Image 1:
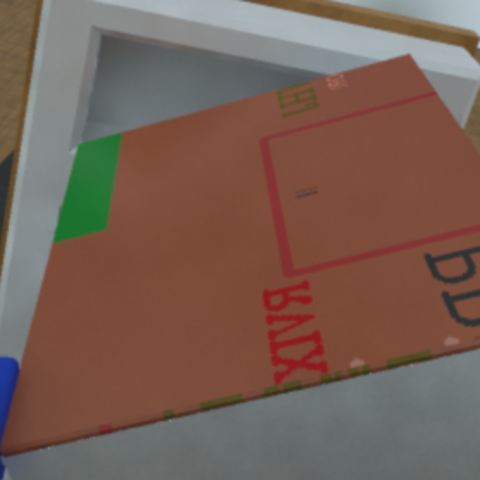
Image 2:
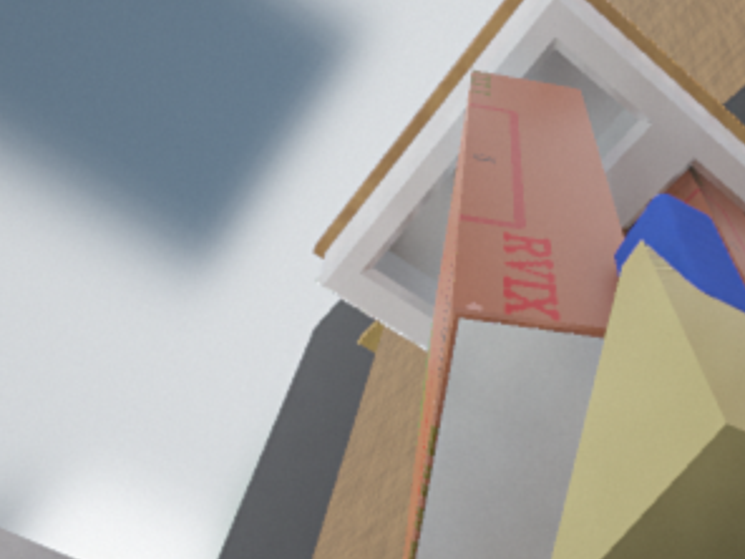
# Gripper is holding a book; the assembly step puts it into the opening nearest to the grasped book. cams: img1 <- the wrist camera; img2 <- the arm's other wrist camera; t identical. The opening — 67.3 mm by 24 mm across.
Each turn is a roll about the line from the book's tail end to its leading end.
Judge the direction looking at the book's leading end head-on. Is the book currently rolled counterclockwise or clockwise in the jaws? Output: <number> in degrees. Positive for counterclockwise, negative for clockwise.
-17
